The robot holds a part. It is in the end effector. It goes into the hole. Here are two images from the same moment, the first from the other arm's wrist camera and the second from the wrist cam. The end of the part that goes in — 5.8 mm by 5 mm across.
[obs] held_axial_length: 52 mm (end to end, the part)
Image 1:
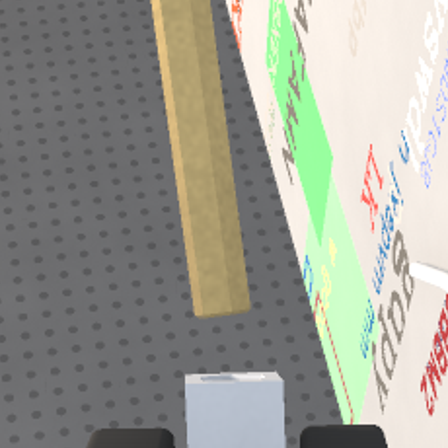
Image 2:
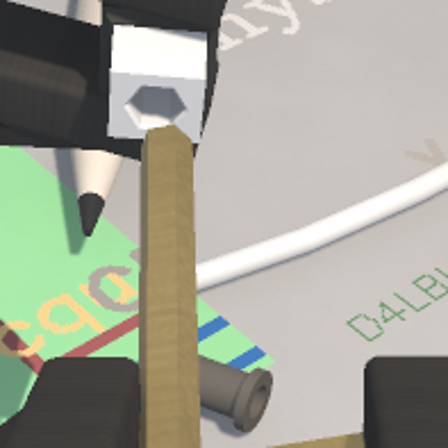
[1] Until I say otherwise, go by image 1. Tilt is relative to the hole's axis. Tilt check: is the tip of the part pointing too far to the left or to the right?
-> right
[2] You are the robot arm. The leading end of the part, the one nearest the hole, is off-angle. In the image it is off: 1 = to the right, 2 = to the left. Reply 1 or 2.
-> 1
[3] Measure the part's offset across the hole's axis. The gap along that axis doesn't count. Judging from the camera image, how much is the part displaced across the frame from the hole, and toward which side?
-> 0.7 mm toward the left
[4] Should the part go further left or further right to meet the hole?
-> right
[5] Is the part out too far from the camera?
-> Yes
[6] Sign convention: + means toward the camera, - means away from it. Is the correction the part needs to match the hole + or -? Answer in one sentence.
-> The correction is +.
